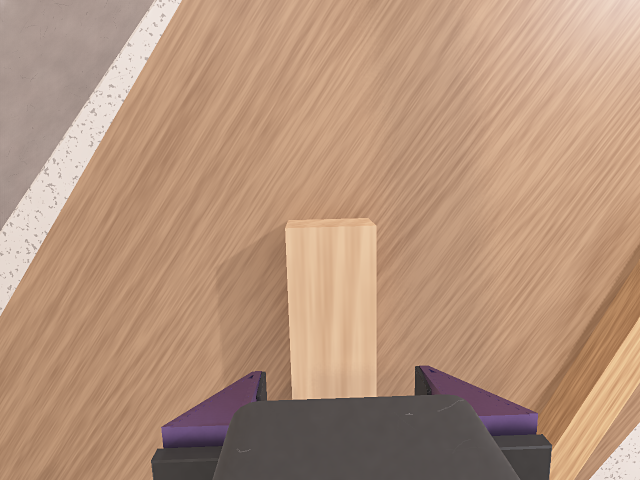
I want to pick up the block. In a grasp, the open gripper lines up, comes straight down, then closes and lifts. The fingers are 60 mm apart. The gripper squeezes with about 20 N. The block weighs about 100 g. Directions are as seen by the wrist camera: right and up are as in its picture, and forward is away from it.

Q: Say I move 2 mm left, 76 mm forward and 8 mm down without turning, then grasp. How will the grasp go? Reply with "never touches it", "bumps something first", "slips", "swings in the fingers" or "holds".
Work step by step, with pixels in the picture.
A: Open fingertips: (279, 357) and (382, 354)
Their height above the table: 4 mm
Way in: clear.
The fingers overlap it by 25 mm from their tips.
Width at the pads: 44 mm
Once gripped, the pads press on it head-on.
Weight: about 100 g
Center of mass: (332, 340), 14 mm horizontally from the middle of where it's gripped
The pads can hold that.
Answer: holds

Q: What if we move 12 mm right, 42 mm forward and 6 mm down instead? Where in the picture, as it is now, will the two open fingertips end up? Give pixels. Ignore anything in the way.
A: (300, 371) and (418, 367)

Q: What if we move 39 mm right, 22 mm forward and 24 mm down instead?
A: (357, 425) and (487, 420)

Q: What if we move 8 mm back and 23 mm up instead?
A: (264, 338) and (419, 332)

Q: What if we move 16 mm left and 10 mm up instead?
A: (226, 364) and (374, 359)

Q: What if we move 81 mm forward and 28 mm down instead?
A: (284, 389) and (384, 385)

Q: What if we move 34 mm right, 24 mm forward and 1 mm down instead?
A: (347, 373) and (476, 369)
